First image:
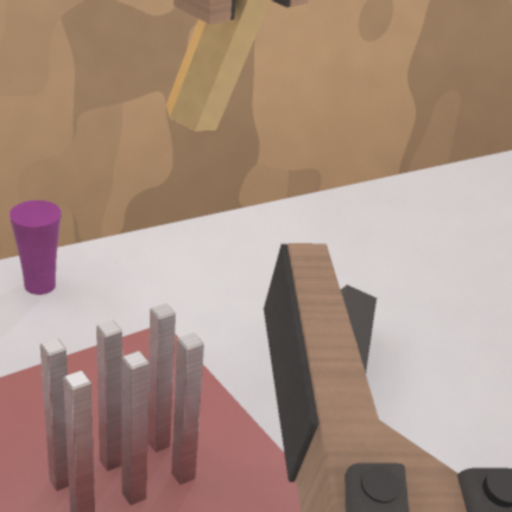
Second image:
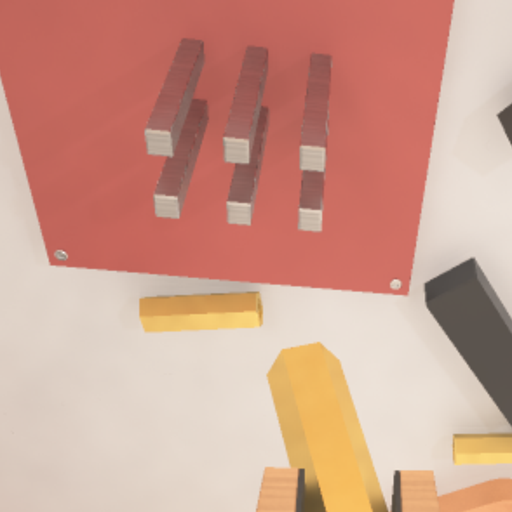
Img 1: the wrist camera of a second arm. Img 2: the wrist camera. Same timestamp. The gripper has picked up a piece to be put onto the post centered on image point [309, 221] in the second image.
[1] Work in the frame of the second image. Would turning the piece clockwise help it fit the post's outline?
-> Yes.

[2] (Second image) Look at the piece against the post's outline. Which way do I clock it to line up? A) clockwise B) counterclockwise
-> A

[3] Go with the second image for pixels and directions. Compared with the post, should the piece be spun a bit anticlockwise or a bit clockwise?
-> clockwise

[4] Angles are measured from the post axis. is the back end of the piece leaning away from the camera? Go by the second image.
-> yes

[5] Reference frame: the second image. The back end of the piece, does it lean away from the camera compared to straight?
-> Yes

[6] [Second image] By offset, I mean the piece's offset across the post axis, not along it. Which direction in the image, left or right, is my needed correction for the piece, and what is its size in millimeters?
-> Left, 1.2 mm

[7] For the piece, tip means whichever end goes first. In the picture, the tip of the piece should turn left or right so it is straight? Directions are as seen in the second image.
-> right

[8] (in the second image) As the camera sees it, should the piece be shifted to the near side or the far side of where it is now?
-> the far side
